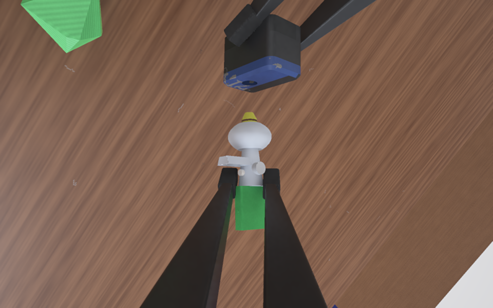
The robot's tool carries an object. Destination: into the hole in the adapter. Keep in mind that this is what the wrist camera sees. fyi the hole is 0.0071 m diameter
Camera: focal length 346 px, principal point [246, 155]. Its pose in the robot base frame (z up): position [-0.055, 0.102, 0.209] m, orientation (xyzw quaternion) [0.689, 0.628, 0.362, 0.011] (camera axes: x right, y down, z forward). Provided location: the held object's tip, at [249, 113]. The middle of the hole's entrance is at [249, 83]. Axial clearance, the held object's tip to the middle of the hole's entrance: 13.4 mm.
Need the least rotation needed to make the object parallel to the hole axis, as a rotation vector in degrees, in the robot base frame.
[2, 3, -1]
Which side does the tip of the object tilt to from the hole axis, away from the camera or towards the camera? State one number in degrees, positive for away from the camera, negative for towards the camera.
+2
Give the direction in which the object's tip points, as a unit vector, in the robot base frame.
[-0.78, 0.25, -0.58]
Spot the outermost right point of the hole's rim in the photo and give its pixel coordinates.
[257, 83]
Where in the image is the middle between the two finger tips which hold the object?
[250, 174]
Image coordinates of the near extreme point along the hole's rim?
[249, 80]
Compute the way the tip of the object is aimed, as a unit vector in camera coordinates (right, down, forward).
[-0.03, -0.99, 0.14]
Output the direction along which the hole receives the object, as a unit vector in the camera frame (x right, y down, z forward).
[0.02, -0.99, 0.11]
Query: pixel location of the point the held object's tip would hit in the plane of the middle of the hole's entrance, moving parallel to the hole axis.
[249, 84]
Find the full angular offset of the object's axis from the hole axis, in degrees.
3°
